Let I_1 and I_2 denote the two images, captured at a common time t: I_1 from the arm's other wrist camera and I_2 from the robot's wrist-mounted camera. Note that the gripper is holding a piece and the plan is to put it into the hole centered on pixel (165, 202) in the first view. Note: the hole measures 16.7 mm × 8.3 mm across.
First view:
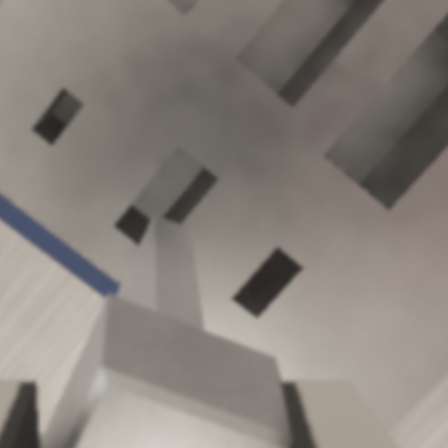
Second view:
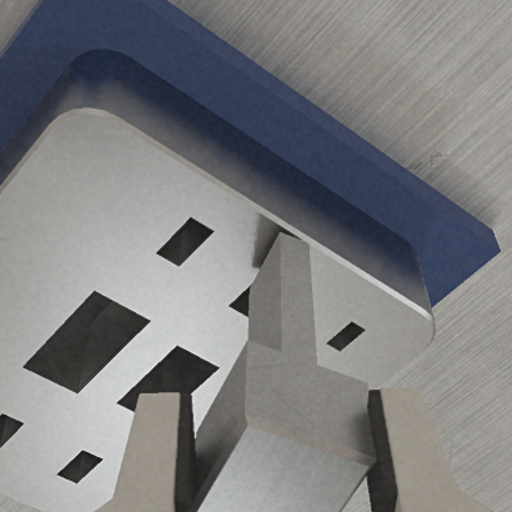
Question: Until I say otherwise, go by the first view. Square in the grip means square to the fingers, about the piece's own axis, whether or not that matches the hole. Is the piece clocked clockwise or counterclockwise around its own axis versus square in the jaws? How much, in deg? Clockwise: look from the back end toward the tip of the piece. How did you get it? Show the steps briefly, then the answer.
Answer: Across its tip, its midline runs from (135, 254) to (171, 268)
Square in the fingers, that would run from (134, 261) to (173, 260)
So it's rolled about 24° clockwise
Answer: 24 degrees clockwise

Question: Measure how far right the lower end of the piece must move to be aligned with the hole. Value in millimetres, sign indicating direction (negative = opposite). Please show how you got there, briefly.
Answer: Tip at (153, 261), hole at (165, 202)
Gap along the axis ≈ 2.4 mm
Pushed straight in, it lands at (154, 256)
Its miss has a component of 11.8 px left
Scale that way ≈ 6.21 px/mm
Offset = 11.8 / 6.21 = 1.9 mm
Answer: 1.9

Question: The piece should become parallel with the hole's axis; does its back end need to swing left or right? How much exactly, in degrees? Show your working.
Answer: Tip at (153, 261)
30 mm back along its center line: (155, 357)
If it were straight, that would be at (146, 332)
The difference has a component of 8.8 px right
At about 7.98 px/mm, that's 8.8 / 7.98 = 1.1 mm
Its back end leans asin(1.1 / 30) = 2° that way, so its tip points left
Answer: 2 degrees left

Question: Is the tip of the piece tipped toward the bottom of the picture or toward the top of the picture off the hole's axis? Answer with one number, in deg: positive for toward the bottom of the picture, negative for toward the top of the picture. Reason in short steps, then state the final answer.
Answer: Tip at (153, 261)
30 mm back along its center line: (155, 357)
If it were straight, that would be at (146, 332)
The difference has a component of 25.8 px toward the bottom of the picture
At about 7.38 px/mm, that's 25.8 / 7.38 = 3.5 mm
Its back end leans asin(3.5 / 30) = 7° that way, so its tip points toward the top of the picture
Answer: -7

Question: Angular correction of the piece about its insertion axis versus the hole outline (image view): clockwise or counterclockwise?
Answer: clockwise

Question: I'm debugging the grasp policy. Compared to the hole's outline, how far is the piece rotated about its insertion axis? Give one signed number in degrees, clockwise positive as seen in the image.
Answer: -15°

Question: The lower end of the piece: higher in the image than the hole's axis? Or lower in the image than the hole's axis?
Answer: lower

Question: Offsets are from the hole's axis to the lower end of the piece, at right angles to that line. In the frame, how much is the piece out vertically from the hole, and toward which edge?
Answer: 9.0 mm, toward the bottom edge
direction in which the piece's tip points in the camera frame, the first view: [-0.04, -0.41, 0.91]
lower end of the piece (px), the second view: (279, 266)
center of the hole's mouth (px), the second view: (268, 291)
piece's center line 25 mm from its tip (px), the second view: (280, 348)
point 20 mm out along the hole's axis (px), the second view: (272, 365)
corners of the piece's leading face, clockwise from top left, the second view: (280, 232), (309, 243), (278, 298), (249, 288)
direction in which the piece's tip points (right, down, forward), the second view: [0.00, -0.45, 0.89]
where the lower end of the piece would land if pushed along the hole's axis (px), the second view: (278, 258)
